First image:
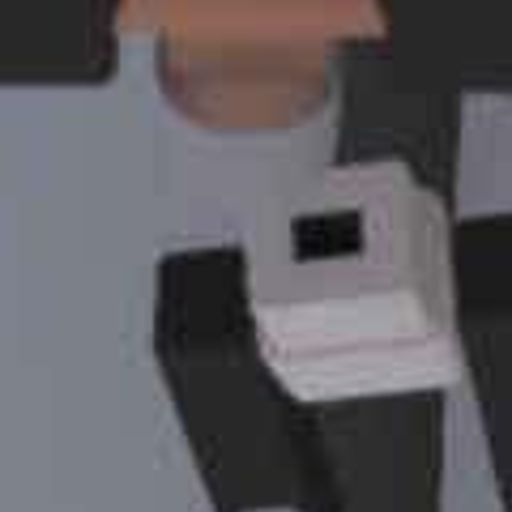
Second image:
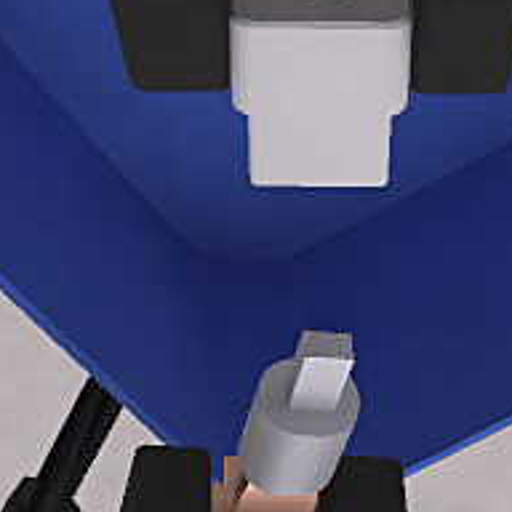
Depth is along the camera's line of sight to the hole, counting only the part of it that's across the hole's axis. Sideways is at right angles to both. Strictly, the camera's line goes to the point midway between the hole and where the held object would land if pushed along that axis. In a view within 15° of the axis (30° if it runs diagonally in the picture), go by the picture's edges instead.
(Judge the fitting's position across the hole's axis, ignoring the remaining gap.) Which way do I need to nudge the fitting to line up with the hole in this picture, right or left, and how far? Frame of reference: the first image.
Right, 3.3 mm
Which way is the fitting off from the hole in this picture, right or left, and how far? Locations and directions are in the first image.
Left, 3.3 mm
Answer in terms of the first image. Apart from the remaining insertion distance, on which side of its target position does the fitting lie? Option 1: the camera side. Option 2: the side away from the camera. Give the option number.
1
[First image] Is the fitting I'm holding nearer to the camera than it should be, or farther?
It's nearer than it should be.
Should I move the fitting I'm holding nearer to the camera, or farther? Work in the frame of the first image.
I should move it farther.
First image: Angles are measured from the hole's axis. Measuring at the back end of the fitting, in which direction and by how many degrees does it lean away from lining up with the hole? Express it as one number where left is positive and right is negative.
-11°
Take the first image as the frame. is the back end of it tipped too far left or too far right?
right
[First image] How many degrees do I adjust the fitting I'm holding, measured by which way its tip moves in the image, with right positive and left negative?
11°
